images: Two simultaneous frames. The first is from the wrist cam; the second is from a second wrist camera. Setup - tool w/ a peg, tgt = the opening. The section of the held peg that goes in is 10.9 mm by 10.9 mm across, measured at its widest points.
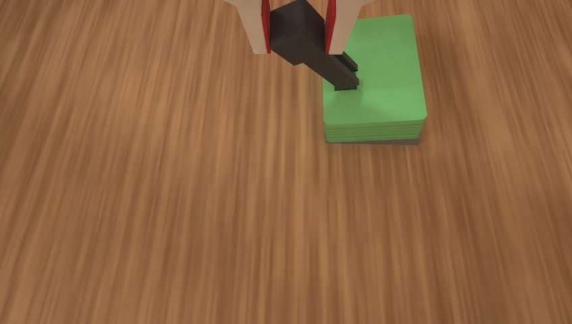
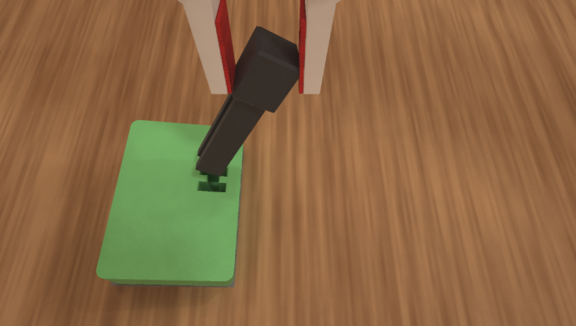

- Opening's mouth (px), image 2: [212, 178]
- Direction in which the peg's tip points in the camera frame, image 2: [-0.50, 0.57, 0.65]
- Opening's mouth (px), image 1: [345, 80]
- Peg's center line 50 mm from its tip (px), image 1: [302, 37]
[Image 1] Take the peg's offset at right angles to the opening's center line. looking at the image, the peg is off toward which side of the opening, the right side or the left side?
the right side
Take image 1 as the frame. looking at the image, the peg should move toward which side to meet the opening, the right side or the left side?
the left side
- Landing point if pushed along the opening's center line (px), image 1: [348, 85]
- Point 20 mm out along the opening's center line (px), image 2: [210, 159]
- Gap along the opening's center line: 6.9 mm
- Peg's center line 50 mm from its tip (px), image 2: [261, 78]
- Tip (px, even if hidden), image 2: [208, 164]
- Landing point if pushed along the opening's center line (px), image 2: [209, 170]
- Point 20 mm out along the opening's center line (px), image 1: [344, 55]
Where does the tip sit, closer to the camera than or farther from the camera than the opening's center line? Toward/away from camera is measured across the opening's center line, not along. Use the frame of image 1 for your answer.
Closer
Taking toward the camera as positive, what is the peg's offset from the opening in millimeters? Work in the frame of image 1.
3.6 mm
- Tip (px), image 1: [349, 78]
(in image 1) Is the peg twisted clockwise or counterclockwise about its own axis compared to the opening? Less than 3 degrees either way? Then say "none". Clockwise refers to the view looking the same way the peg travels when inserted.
none
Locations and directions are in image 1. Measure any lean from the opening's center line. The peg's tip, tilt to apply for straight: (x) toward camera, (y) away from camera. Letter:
x
